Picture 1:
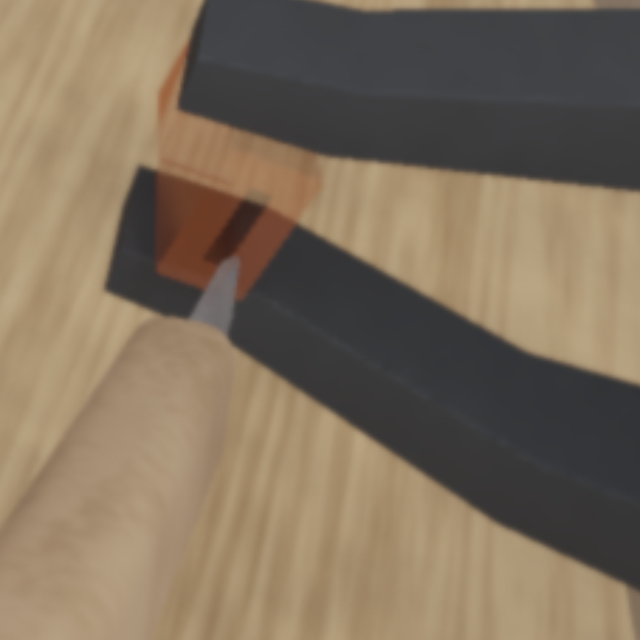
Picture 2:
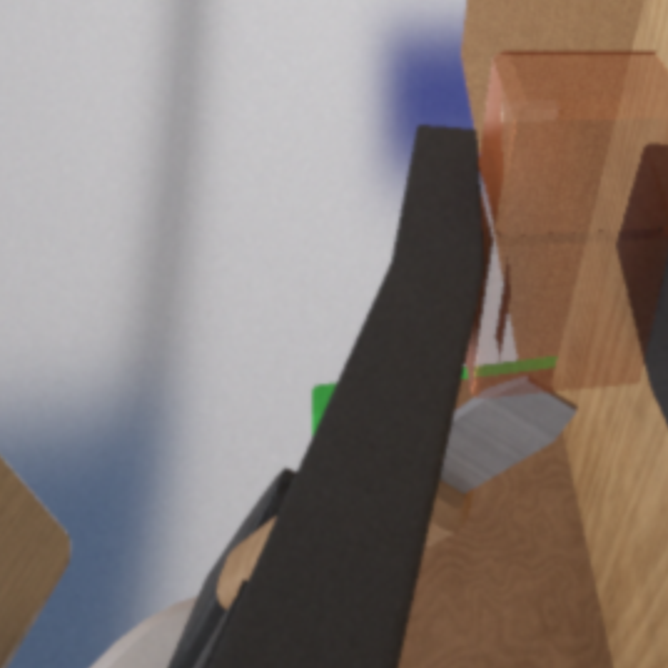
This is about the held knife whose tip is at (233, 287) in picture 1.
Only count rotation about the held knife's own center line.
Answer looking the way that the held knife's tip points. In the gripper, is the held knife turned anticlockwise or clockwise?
clockwise
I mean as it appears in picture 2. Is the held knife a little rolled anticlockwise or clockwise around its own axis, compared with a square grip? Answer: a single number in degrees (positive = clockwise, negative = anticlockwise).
-4.3
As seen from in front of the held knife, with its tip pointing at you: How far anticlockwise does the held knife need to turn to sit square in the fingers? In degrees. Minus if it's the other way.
-4.3
